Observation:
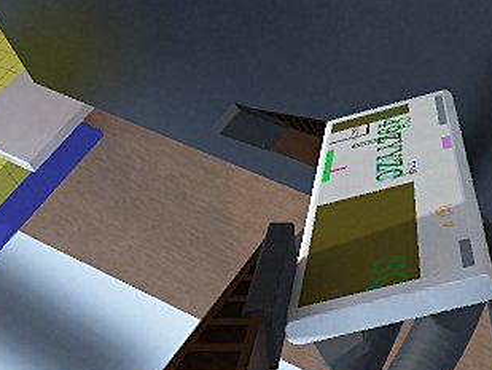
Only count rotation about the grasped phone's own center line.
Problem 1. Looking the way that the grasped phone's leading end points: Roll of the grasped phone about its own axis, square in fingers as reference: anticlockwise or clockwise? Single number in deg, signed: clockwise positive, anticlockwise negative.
-16
